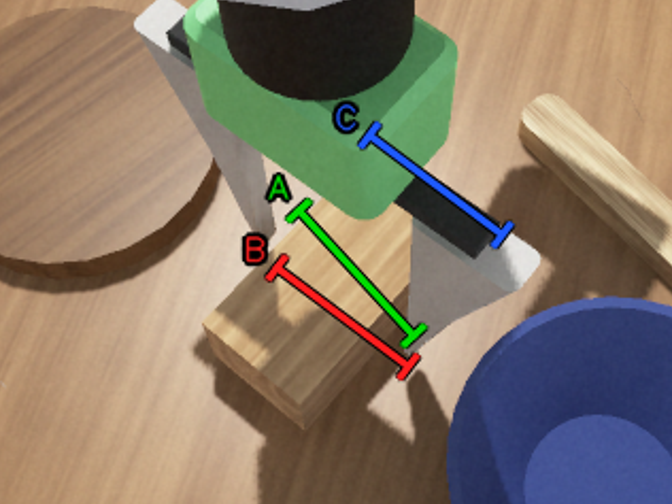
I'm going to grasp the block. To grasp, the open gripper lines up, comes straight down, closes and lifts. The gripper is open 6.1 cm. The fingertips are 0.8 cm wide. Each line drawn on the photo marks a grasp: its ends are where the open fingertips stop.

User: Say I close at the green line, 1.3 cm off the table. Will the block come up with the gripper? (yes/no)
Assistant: yes
